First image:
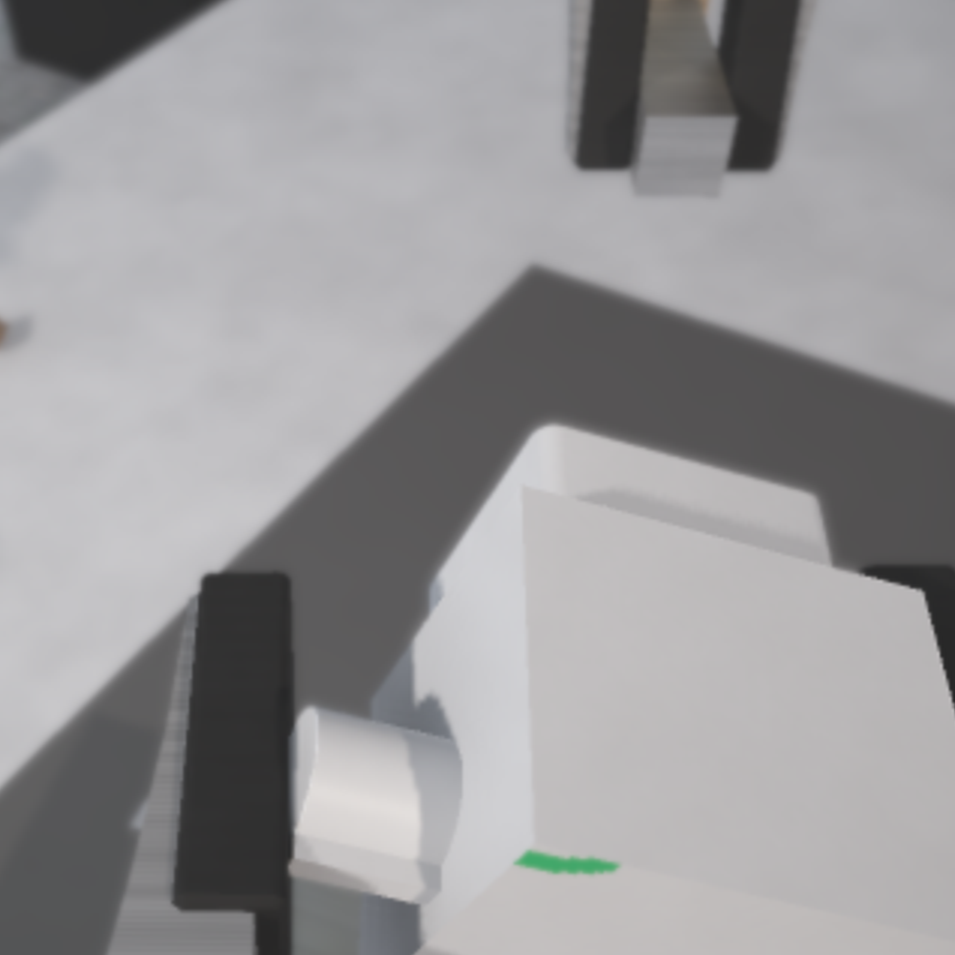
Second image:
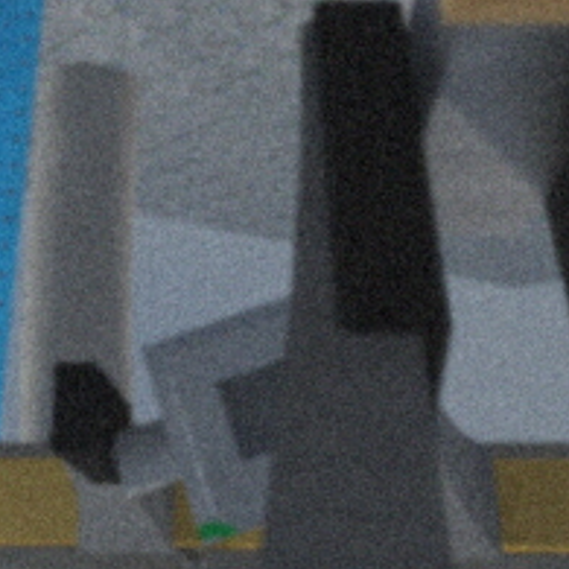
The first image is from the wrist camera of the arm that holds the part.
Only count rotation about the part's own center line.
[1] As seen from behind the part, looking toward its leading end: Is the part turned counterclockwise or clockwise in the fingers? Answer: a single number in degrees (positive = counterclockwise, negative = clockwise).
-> -18
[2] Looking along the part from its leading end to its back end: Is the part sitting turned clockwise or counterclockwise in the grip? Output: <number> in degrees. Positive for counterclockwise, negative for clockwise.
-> 18
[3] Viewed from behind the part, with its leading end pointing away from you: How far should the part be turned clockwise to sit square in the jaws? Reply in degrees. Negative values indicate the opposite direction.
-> -18
